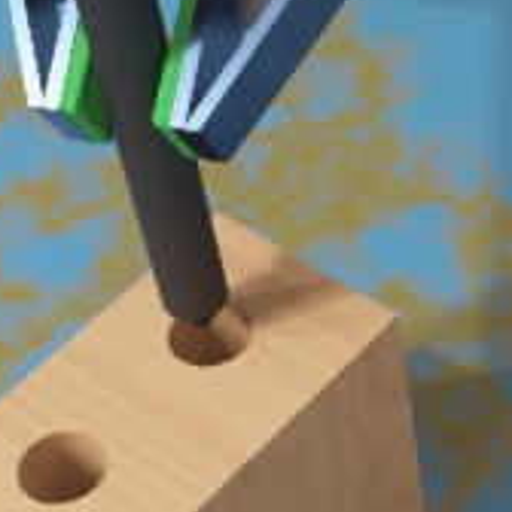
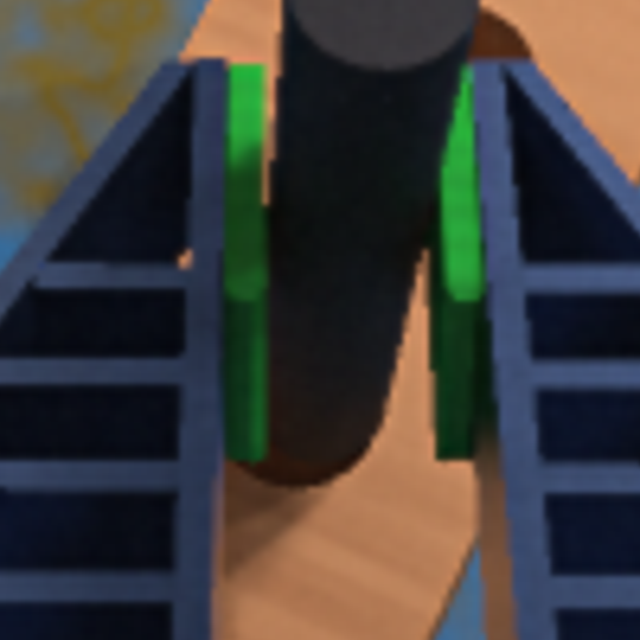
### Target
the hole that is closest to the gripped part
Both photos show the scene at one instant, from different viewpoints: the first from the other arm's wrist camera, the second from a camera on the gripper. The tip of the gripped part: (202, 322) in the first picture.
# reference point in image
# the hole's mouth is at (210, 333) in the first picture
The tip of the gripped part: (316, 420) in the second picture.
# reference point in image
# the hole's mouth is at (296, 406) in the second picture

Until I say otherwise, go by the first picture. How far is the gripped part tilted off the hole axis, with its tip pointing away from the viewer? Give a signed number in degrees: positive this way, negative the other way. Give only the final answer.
0
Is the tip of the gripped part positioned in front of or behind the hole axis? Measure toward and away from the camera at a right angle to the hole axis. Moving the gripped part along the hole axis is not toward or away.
Behind
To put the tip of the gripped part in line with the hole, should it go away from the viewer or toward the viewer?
Toward
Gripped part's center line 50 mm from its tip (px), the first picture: (120, 15)
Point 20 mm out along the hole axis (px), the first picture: (181, 224)
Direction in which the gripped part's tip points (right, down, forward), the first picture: [0.01, 0.63, 0.78]
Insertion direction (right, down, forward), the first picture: [0.01, 0.63, 0.78]
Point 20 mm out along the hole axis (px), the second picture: (308, 310)
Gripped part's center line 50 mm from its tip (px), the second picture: (359, 136)
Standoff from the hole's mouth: 0.7 mm
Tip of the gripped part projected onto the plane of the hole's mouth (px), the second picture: (316, 423)
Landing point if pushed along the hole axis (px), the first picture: (203, 325)
